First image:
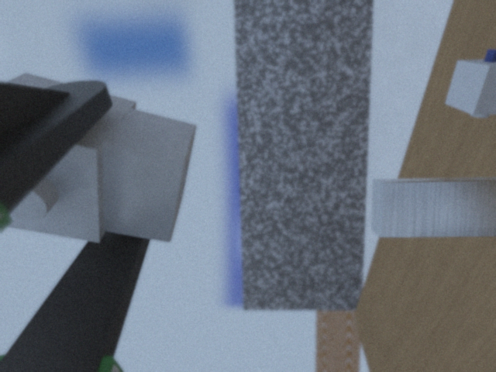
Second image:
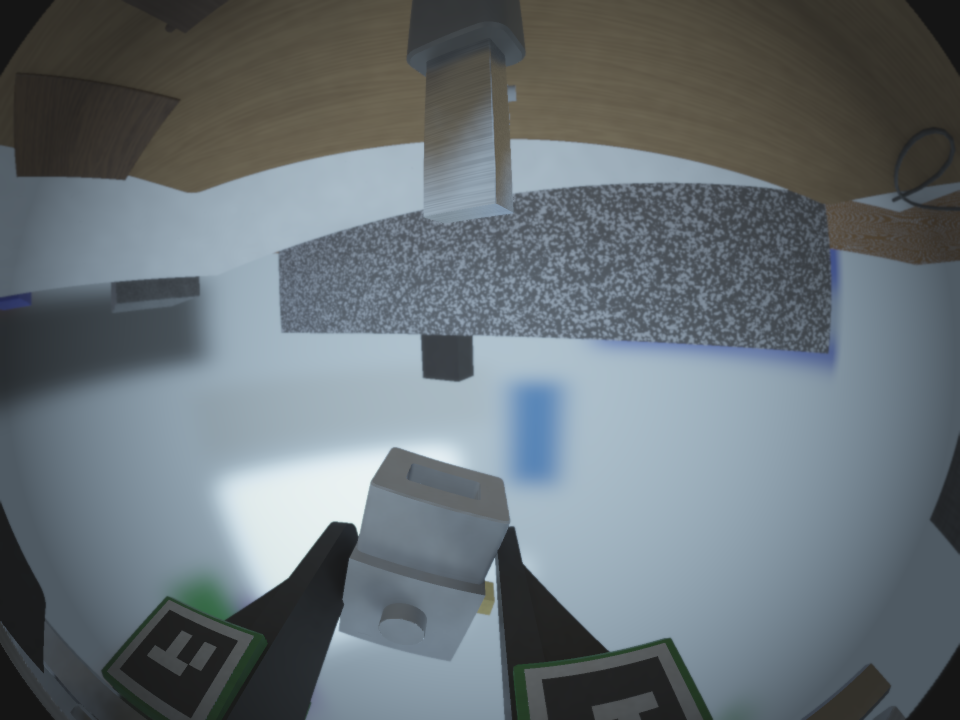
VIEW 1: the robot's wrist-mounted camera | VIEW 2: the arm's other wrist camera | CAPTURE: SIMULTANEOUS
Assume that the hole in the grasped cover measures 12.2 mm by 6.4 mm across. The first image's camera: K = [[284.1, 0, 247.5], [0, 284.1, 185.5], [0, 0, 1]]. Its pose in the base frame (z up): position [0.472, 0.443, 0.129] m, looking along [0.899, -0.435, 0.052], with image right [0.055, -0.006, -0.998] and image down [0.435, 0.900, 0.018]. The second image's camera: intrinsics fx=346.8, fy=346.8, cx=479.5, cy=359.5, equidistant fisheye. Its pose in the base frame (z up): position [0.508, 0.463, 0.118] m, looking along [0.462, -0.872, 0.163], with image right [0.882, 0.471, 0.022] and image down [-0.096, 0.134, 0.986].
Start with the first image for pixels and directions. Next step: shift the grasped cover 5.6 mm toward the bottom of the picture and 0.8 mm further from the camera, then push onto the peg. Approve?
No. Tilt the grasped cover's rear end 13° toward the bottom of the picture and 14° further from the camera, pivoting on its leading end. Roll it 29° anticlockwise, as seen from its rear end. Then make that move, and guide it straight on.
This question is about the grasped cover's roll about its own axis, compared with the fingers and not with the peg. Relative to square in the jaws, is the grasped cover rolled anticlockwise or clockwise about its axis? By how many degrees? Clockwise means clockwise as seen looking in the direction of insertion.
0°
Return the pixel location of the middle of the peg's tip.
(376, 207)
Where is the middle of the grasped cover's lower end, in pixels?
(183, 184)
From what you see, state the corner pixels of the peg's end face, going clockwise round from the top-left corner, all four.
(372, 179), (383, 181), (381, 237), (371, 230)
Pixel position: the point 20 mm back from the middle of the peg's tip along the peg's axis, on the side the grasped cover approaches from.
(280, 208)
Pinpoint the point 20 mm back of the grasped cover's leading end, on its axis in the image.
(84, 162)
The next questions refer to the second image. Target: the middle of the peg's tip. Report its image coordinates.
(467, 214)
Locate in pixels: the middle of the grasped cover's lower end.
(444, 481)
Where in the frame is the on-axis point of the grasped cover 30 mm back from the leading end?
(406, 599)
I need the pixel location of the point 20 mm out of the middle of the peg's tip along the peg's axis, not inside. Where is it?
(471, 358)
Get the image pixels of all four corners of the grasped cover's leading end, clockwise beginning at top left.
(392, 444), (503, 477), (512, 523), (368, 482)
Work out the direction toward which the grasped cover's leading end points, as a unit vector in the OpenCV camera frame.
[0.30, -0.95, -0.11]
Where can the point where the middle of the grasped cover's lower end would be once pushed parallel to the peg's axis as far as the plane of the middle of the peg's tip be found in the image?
(434, 220)
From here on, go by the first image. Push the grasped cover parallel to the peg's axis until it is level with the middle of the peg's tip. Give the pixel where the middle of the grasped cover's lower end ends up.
(377, 180)
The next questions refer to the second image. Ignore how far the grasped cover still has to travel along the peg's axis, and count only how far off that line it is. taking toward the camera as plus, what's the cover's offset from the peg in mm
-3.2 mm
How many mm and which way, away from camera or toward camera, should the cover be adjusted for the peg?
3.2 mm toward the camera.
